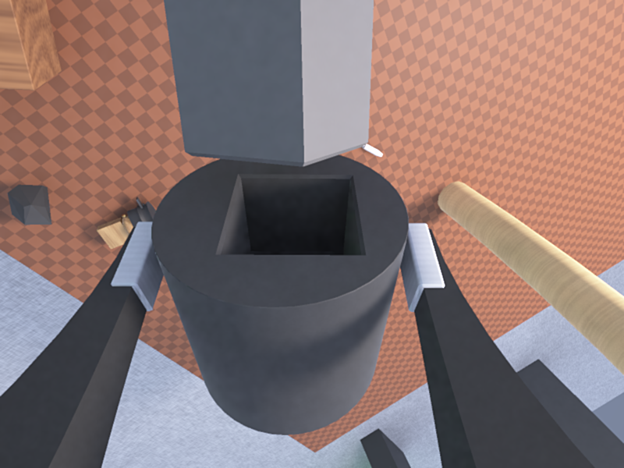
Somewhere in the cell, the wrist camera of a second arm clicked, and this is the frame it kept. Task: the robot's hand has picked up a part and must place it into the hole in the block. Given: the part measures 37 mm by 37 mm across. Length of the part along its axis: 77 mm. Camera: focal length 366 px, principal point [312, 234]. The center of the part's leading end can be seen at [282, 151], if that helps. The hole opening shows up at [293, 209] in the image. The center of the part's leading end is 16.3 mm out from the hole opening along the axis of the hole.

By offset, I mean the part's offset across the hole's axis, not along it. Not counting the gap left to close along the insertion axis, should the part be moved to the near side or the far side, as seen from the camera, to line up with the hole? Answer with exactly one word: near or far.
near
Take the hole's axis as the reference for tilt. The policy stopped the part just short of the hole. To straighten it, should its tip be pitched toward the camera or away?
Its tip should be pitched away from the camera.
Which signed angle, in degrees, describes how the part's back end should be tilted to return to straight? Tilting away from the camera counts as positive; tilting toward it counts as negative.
-20°
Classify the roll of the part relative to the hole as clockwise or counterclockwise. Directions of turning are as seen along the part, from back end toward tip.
Clockwise
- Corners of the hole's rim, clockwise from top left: [240, 175], [350, 176], [361, 252], [220, 252]
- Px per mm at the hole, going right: 3.3
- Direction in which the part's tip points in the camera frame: [0.02, 0.93, 0.36]
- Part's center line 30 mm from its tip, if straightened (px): [276, 33]
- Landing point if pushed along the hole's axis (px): [284, 198]
